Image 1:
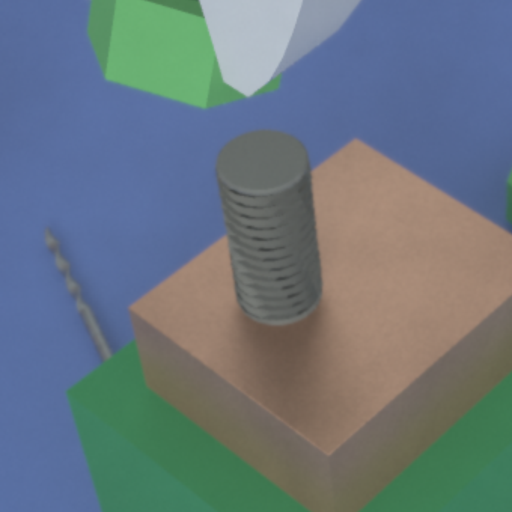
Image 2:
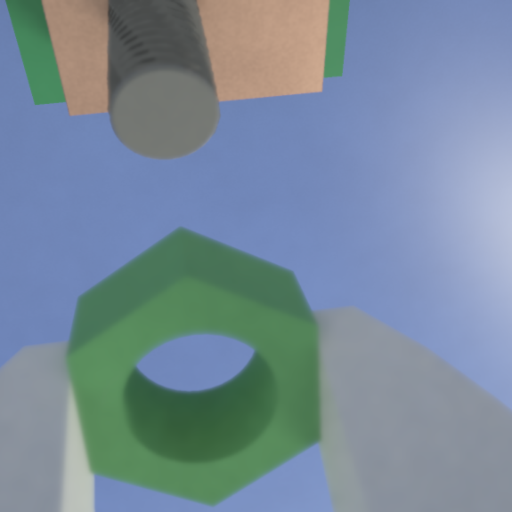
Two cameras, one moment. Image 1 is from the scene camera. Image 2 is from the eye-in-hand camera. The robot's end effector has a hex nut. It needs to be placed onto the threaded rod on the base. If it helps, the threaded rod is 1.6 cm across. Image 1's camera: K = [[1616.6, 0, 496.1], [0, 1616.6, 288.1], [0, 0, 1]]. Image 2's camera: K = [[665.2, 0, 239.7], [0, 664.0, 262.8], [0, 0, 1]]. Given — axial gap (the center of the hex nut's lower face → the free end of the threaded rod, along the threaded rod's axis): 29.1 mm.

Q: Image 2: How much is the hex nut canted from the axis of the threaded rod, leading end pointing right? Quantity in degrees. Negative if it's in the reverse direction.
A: 0
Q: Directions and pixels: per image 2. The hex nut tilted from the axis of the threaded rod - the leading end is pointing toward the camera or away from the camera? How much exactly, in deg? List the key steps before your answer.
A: If it were straight, the hex nut would be seen about 52° from end-on
It's seen about 31° from end-on
Its tail end leans 52 - 31 = 21° toward the camera, so its leading end points away from the camera
Answer: away, 21°
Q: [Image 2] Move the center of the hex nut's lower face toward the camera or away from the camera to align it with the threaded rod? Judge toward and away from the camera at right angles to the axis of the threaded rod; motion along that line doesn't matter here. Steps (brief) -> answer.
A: Image 2: leading end at (193, 336), threaded rod at (165, 117)
Image 1: leading end at (182, 62), threaded rod at (262, 159)
Let g be the gap along the axis, d the offset away from image 2's camera, and s the offset to the right in image 2
s ≈ 0.4 mm
In image 2 it looks 26.7 mm out along the axis: 0.55 g + 0.84 d = 26.7
In image 1 it looks 15.6 mm out along the axis: 0.73 g - 0.43 d - 0.53 s = 15.6
Solving: g = 29.1 mm, d = 12.7 mm
Answer: toward
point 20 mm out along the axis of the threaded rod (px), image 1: (249, 66)
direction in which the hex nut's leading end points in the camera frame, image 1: [-0.25, 0.83, 0.51]
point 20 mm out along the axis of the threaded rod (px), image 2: (175, 210)
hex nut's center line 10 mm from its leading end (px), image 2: (198, 382)
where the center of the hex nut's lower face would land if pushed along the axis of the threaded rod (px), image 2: (175, 187)
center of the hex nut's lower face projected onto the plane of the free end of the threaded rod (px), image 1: (206, 201)
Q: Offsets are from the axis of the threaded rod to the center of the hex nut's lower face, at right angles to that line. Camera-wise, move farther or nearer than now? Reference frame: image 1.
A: Farther
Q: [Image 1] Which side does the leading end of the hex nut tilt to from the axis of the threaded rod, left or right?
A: left
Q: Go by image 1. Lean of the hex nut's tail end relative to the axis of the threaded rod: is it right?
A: yes
